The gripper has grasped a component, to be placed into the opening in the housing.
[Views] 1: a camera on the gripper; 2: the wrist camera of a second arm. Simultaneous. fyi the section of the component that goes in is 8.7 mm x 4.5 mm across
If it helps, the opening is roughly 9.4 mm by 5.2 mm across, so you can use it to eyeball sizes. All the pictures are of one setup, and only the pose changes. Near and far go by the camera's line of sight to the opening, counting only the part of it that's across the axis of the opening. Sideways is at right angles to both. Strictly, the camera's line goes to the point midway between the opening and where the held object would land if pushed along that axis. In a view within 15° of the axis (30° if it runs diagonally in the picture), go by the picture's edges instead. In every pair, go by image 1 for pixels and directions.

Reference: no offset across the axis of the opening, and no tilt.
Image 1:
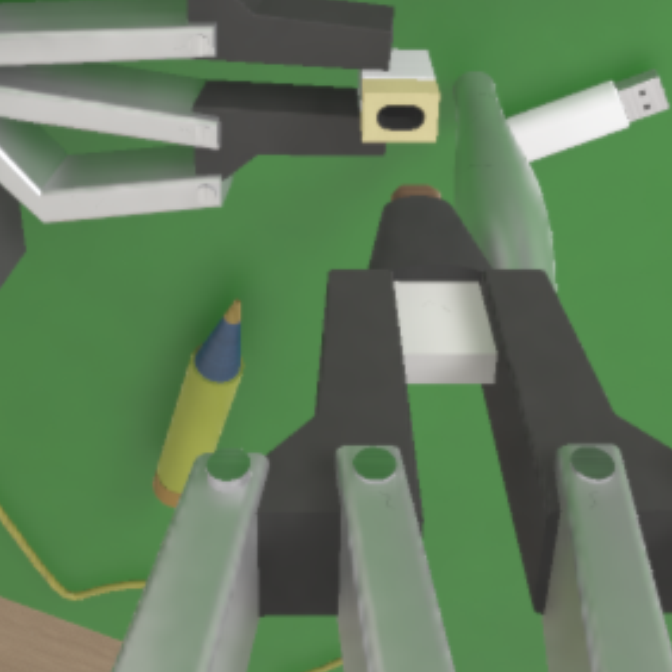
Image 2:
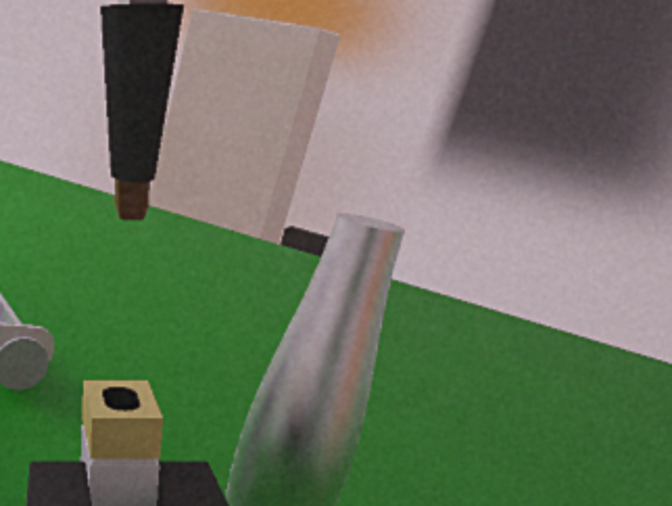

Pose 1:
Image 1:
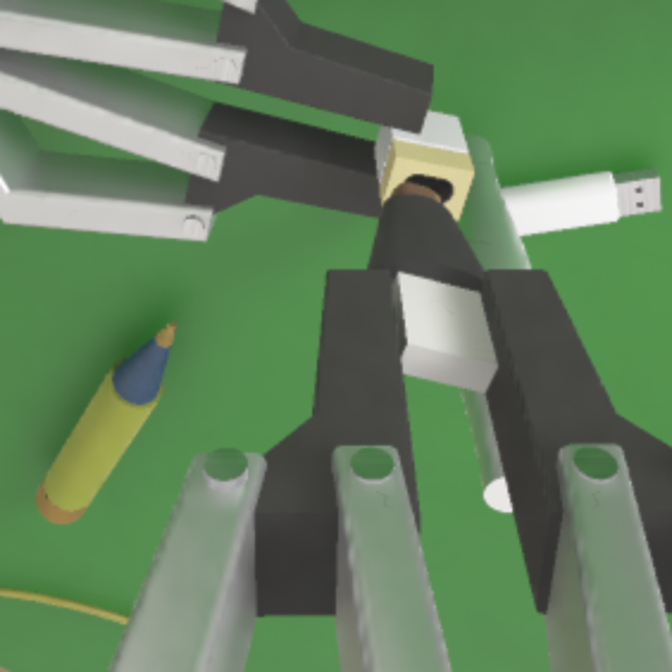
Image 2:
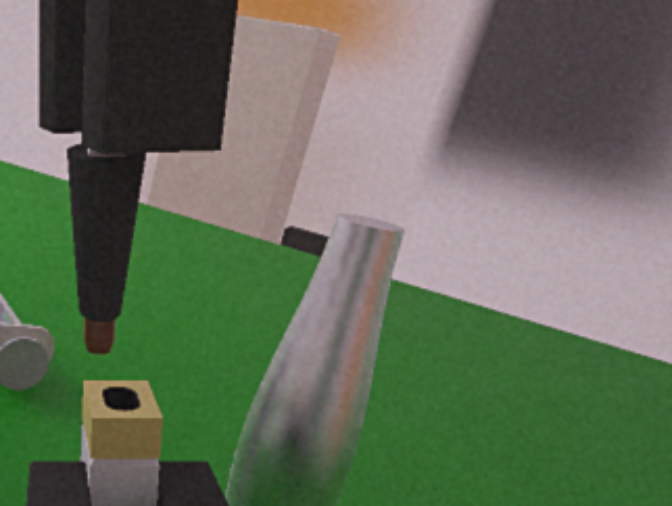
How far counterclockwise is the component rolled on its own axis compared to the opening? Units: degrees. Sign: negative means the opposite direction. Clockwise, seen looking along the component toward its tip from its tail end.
-5
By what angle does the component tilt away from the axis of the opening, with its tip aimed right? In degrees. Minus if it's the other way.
0
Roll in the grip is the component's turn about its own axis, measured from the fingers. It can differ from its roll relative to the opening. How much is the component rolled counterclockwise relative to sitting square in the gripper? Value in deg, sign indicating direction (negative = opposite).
-17
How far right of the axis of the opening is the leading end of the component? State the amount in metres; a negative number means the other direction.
-0.0025
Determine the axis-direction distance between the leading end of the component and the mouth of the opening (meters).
0.0106

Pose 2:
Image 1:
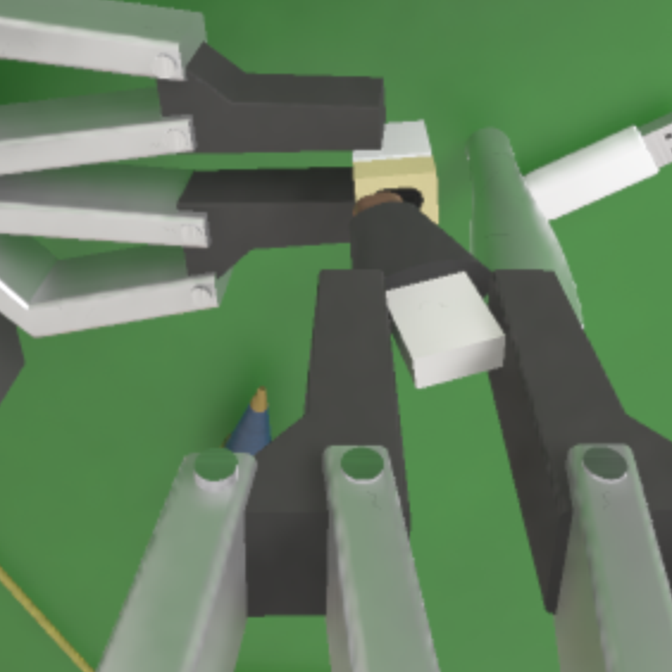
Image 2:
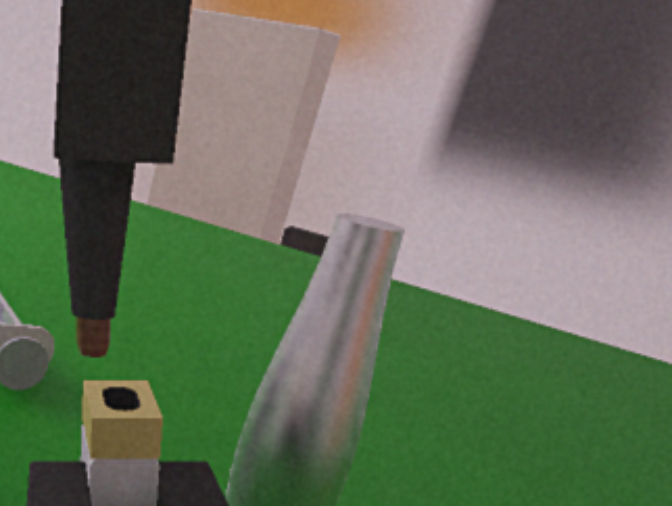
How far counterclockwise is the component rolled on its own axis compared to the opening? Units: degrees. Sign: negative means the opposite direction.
3
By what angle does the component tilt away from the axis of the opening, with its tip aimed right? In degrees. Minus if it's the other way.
-11
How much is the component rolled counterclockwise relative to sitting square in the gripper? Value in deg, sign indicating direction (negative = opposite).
9
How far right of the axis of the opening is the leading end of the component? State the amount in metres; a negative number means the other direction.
-0.0039
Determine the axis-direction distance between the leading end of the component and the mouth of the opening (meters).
0.0093

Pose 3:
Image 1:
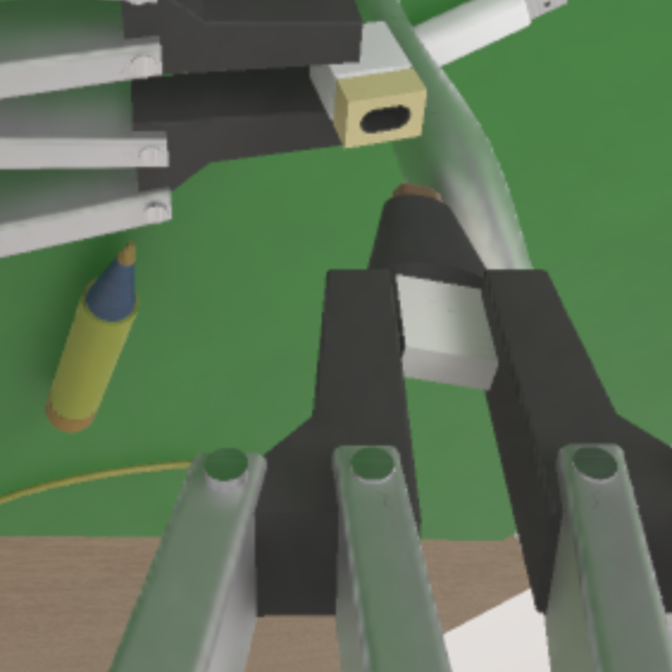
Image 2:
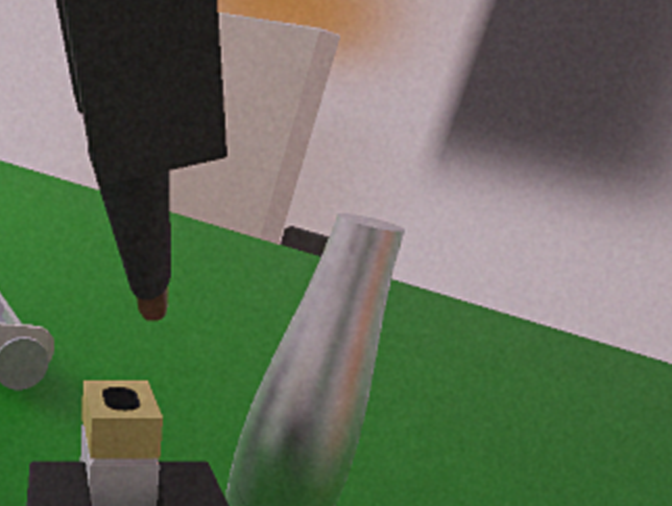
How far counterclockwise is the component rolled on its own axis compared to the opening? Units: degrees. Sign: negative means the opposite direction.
-12
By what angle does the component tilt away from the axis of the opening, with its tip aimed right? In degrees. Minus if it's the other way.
9
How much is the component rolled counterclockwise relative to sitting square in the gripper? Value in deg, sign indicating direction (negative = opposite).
-12
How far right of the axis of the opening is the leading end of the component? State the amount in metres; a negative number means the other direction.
-0.0017
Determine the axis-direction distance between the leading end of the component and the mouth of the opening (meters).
0.0150

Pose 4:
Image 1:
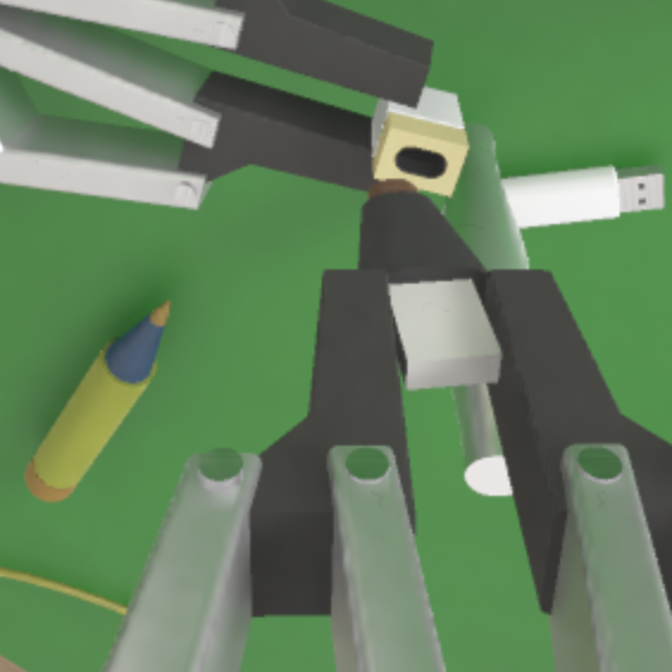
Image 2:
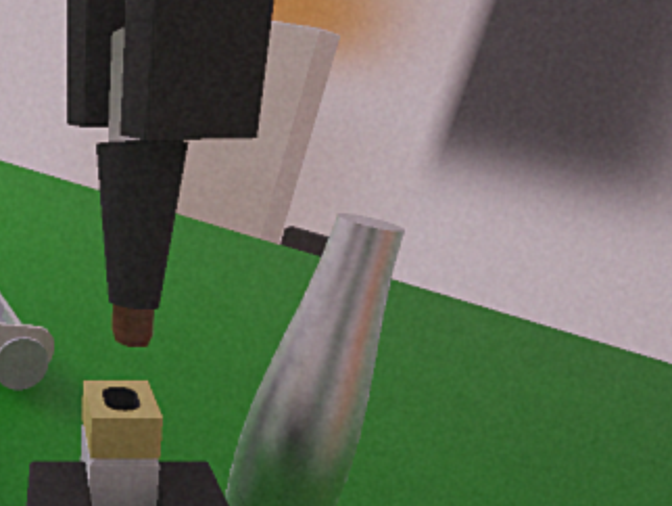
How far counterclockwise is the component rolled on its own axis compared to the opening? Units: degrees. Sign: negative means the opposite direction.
14
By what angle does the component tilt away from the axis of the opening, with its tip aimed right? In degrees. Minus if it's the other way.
-8
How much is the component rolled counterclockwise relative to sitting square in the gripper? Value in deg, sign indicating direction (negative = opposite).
0
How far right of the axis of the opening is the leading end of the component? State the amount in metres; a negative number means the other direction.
-0.0058
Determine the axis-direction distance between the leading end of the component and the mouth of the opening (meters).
0.0117

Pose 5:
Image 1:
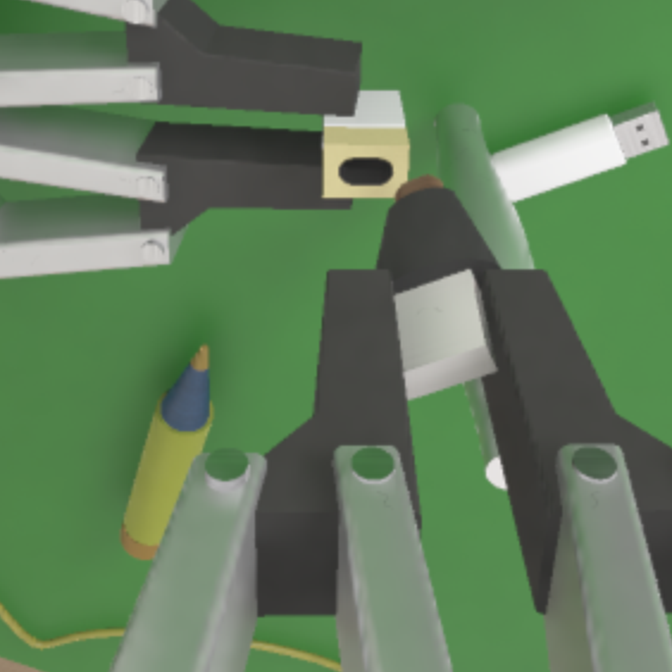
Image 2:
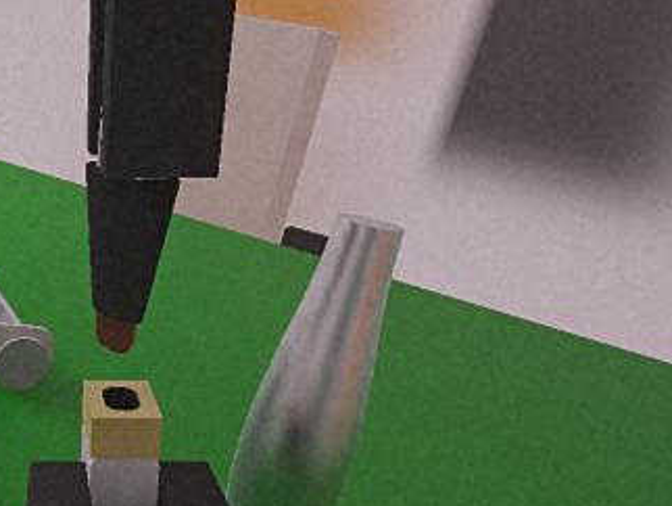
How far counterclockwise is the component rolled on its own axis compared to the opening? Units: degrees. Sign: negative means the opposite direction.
25
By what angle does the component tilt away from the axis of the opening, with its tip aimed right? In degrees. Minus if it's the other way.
1
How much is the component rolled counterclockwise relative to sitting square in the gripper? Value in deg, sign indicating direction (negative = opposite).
25
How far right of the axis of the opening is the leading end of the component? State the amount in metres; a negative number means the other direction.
0.0086
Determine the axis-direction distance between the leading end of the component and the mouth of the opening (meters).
0.0058
